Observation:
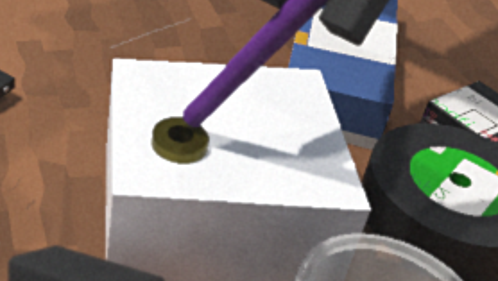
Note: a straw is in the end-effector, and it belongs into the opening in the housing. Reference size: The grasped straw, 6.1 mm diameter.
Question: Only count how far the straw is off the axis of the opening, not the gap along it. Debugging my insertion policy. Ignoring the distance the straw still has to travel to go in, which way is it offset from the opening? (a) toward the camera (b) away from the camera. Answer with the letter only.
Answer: b
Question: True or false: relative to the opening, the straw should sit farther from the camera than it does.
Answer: False
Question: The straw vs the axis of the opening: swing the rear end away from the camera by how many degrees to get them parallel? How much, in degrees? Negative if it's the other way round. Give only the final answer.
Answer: +12.3
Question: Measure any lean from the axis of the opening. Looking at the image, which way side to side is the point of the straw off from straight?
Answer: Left
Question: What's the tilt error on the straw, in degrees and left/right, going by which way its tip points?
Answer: 23.1° left
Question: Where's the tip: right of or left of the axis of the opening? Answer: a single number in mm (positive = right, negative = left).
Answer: +2.4
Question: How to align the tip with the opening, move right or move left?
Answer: Left
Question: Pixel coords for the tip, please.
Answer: (192, 116)
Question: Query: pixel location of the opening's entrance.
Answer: (180, 133)
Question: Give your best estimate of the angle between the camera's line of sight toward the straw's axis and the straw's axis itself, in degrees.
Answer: 43.5
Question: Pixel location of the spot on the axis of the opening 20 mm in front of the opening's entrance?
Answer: (189, 72)
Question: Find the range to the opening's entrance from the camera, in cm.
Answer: 20.0 cm
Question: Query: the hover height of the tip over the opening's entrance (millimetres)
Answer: 3.1
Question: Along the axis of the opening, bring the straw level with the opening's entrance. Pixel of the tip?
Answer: (191, 125)
